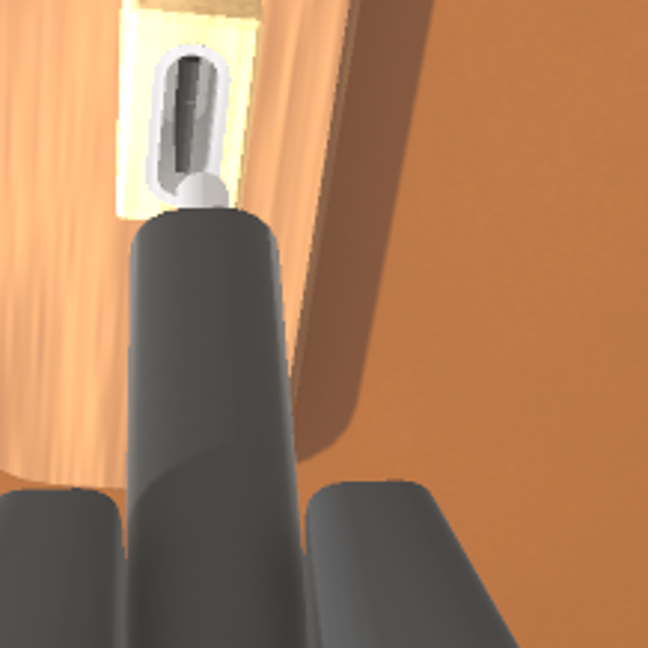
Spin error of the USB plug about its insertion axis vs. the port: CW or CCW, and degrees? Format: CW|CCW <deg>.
CCW 7
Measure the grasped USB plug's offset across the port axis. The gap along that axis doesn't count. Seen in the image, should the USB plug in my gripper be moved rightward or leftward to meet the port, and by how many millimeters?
Leftward, 0.7 mm
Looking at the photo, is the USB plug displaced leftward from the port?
No
